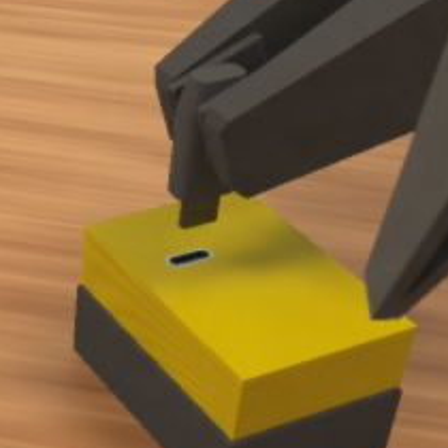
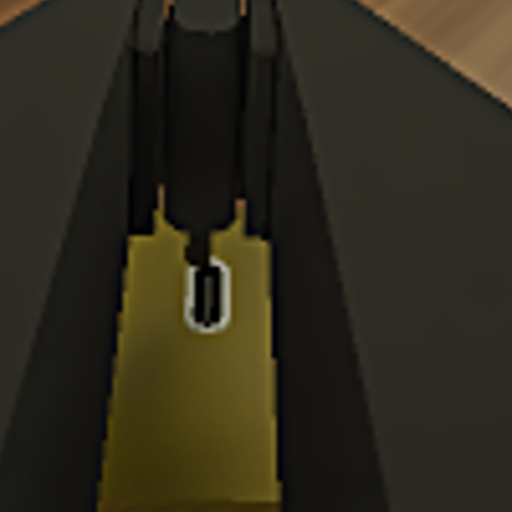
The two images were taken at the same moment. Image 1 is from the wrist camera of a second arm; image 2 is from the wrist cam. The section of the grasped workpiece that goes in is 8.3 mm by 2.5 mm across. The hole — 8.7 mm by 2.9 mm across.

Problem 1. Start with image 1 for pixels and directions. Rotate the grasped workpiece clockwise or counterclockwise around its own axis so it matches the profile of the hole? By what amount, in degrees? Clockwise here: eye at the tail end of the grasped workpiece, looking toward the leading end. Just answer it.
0.1° clockwise

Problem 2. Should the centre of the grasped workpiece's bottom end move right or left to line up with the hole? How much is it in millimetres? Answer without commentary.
0.6 mm left

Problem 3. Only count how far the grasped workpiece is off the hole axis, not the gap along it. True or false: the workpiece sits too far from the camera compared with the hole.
False

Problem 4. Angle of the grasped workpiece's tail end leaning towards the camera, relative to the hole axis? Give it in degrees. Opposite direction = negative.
0.0
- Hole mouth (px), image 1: (189, 257)
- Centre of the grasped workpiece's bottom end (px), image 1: (197, 222)
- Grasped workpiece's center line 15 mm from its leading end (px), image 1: (207, 150)
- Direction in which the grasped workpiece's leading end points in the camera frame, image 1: [-0.02, 0.73, 0.68]
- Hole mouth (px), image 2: (207, 294)
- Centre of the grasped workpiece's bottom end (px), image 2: (199, 238)
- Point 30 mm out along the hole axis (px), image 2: (217, 69)
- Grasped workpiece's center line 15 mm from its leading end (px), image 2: (202, 125)
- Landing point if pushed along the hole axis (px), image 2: (196, 294)
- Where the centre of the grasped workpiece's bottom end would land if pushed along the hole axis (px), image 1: (192, 260)
